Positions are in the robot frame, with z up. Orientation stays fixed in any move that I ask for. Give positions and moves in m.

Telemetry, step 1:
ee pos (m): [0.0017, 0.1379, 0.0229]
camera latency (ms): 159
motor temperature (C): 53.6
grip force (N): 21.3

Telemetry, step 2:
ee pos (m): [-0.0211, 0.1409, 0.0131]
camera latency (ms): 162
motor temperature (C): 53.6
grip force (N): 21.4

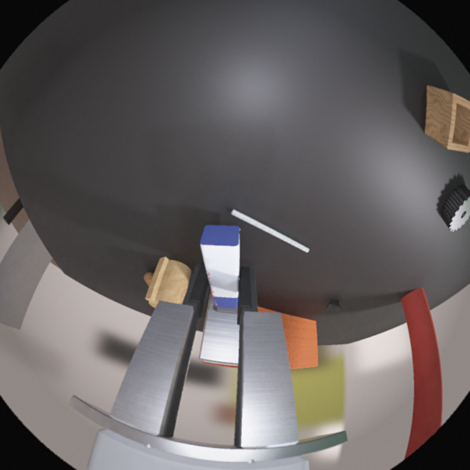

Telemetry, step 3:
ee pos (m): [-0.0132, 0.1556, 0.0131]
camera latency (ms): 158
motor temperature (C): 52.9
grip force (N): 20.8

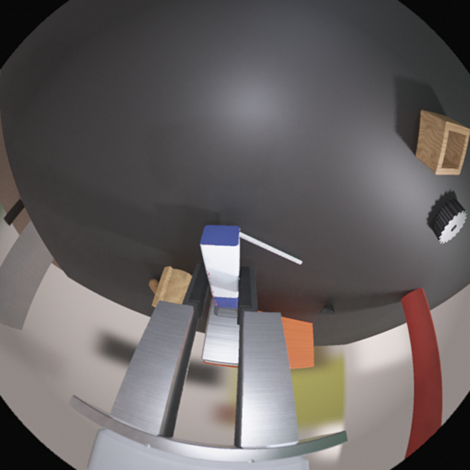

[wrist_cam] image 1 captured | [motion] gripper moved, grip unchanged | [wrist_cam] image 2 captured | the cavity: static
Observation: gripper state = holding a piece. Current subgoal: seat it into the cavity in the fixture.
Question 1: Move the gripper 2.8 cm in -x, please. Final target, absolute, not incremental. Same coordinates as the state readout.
[-0.0412, 0.1556, 0.0131]
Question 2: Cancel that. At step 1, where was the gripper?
[0.0017, 0.1379, 0.0229]
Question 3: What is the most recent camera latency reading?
158 ms
